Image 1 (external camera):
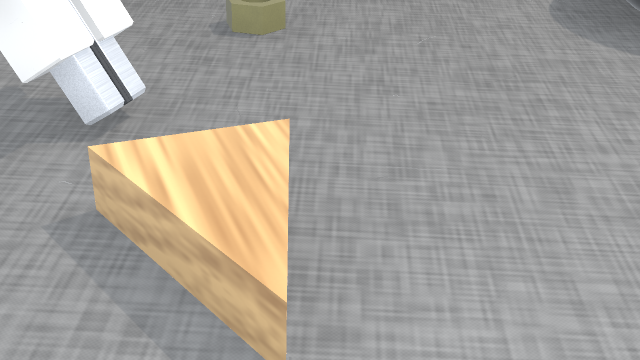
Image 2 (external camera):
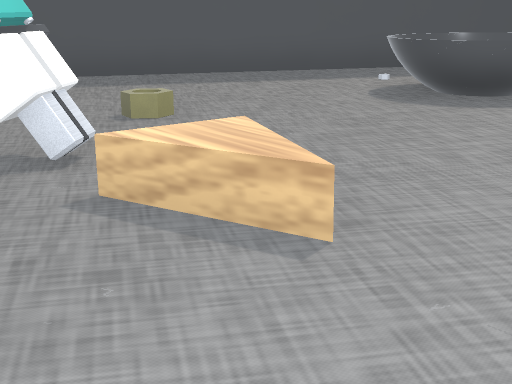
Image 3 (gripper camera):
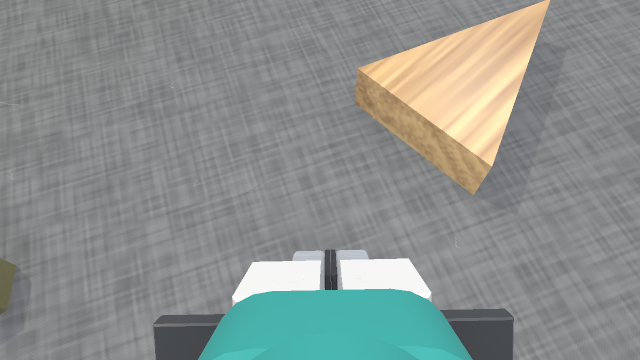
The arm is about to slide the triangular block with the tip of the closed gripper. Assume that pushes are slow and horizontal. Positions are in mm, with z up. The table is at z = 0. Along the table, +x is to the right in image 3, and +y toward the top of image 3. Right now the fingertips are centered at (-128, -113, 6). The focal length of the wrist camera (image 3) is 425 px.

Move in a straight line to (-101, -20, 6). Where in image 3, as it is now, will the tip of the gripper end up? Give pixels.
(384, 86)

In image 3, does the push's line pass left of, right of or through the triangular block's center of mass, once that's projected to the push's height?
Left of it

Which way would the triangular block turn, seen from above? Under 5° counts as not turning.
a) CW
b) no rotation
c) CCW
a
